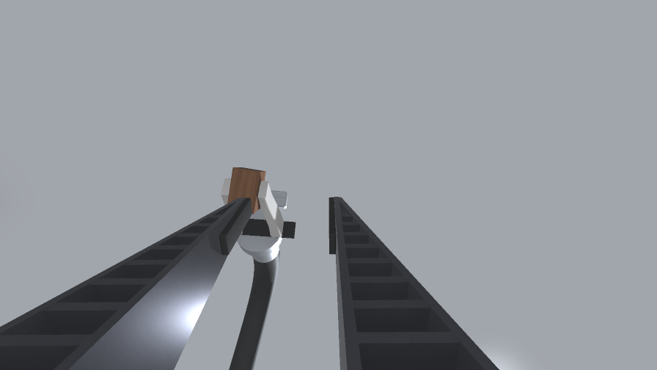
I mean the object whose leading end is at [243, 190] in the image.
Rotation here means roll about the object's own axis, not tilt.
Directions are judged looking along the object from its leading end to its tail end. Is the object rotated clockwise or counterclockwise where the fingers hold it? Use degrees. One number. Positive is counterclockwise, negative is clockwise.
-5
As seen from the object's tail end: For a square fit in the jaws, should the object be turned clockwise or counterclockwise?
clockwise
